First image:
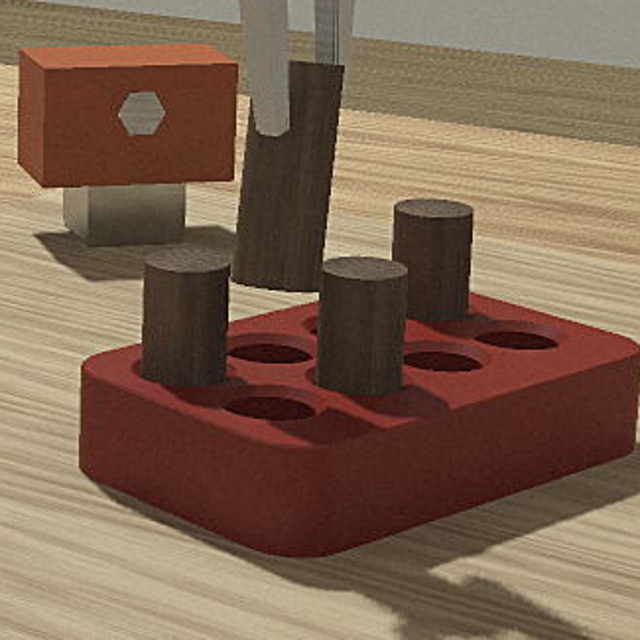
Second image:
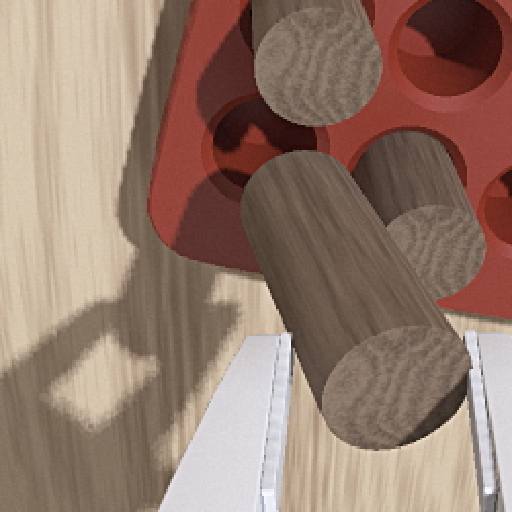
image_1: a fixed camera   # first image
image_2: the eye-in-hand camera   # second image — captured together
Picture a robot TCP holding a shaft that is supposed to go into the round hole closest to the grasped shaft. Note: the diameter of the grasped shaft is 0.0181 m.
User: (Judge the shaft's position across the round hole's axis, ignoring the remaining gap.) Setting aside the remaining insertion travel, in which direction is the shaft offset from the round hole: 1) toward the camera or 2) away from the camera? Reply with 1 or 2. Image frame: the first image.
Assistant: 2
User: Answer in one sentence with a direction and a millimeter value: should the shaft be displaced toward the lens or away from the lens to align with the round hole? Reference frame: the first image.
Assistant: It should be displaced 5.0 mm toward the lens.
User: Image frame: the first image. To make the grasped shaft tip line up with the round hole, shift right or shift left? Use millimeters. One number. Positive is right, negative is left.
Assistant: +0.2
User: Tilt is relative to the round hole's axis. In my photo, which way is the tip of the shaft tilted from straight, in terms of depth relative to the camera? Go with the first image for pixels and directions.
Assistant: Toward the camera
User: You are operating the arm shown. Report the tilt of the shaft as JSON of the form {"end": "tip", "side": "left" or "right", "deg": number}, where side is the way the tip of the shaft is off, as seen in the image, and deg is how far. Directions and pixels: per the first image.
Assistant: {"end": "tip", "side": "left", "deg": 4}
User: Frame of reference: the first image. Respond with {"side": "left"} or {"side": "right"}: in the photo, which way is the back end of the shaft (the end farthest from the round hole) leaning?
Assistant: {"side": "right"}
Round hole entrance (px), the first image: [271, 401]
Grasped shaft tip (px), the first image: [274, 285]
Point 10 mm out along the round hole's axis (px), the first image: [273, 354]
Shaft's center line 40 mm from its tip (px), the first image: [296, 88]
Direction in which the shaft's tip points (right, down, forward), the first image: [-0.10, 0.99, 0.07]
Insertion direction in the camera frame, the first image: [-0.01, 0.97, 0.23]
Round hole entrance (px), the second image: [265, 151]
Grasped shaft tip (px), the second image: [298, 203]
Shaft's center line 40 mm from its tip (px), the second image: [382, 361]
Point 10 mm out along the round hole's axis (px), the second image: [267, 179]
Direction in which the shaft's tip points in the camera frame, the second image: [-0.30, -0.34, 0.89]
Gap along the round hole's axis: 23.0 mm
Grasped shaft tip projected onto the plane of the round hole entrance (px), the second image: [290, 137]
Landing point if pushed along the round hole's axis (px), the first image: [270, 394]
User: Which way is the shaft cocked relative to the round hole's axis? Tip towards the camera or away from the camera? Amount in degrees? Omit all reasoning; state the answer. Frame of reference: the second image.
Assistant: 0°
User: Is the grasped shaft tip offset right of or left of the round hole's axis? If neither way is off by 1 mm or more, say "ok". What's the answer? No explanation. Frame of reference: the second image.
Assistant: Right
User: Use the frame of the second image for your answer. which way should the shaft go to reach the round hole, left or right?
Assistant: left
